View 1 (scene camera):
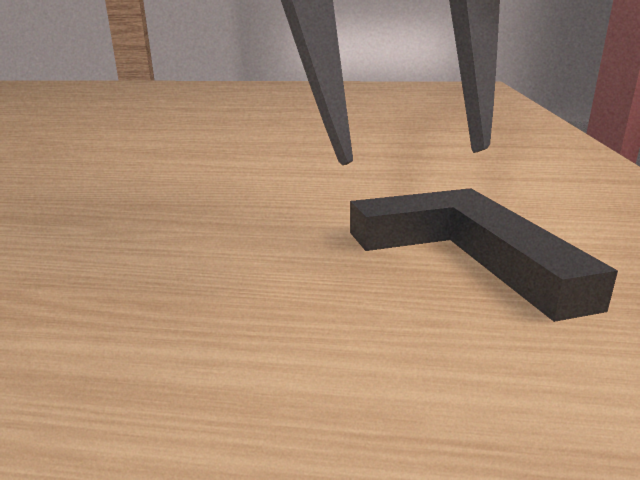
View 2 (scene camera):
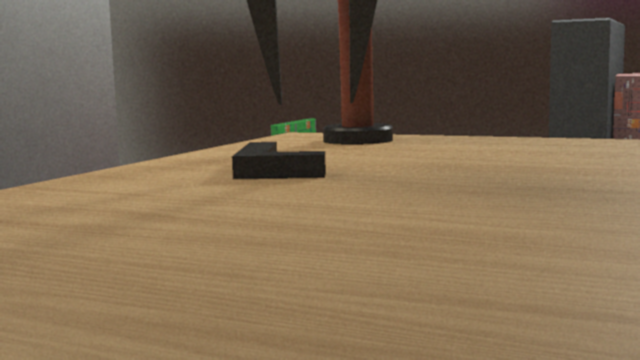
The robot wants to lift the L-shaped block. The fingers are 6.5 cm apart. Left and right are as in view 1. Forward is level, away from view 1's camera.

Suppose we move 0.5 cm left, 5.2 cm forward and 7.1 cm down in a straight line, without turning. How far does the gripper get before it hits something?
About 5.4 cm
